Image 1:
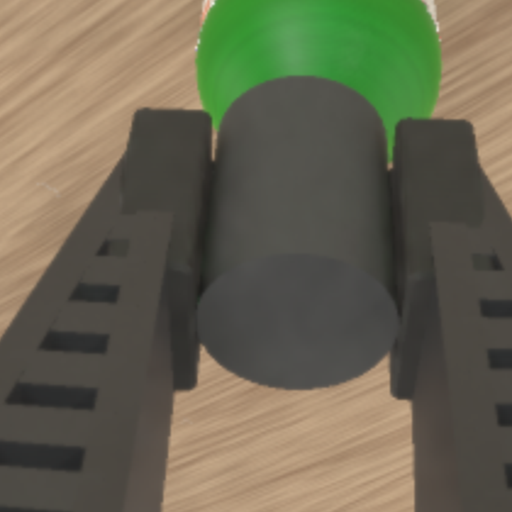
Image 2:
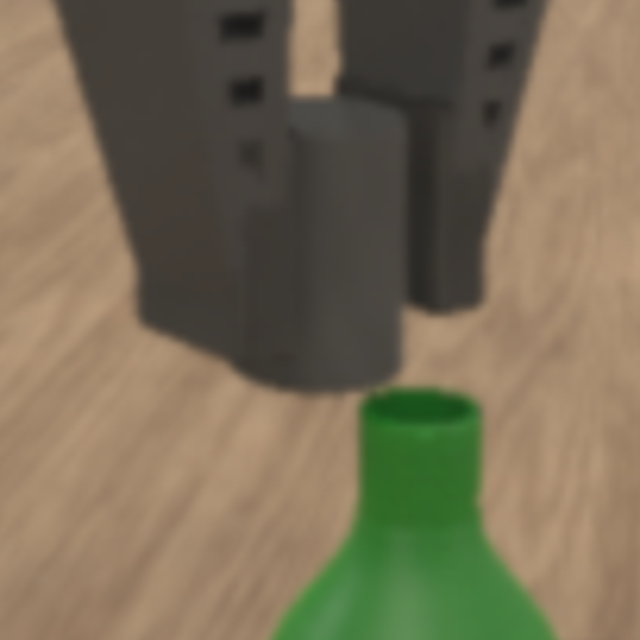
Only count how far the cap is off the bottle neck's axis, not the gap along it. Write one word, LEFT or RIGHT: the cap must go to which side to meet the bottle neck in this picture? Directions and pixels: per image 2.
RIGHT

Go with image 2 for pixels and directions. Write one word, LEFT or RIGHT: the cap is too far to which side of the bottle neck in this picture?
LEFT

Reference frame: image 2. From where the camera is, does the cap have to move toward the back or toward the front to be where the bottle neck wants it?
front
